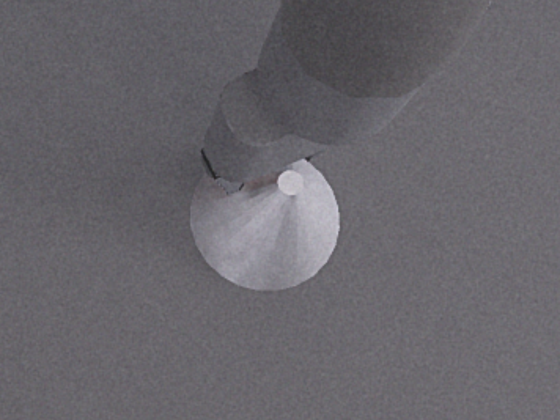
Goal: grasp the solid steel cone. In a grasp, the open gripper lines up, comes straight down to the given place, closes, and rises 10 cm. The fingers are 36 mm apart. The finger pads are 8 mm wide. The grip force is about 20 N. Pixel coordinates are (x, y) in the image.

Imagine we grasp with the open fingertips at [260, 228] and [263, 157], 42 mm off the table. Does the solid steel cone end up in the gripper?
No.
